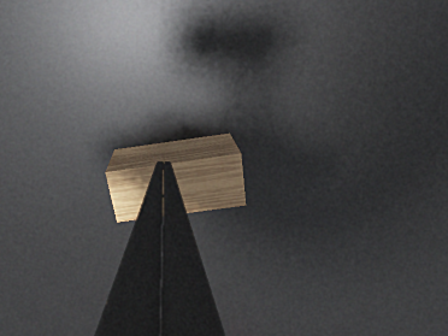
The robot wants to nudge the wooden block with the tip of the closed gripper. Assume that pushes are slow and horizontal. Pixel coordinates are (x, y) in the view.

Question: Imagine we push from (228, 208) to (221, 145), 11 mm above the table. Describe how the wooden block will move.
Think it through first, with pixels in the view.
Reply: In the view, it goes mostly up.
The center of mass is at (176, 175). Projected to the push's height, it's at (175, 171).
The push's line passes right of the center of mass.
Pushing up, right of the center of mass, turns it counterclockwise.
Answer: It slides, and turns counterclockwise by about 40° (seen from above).
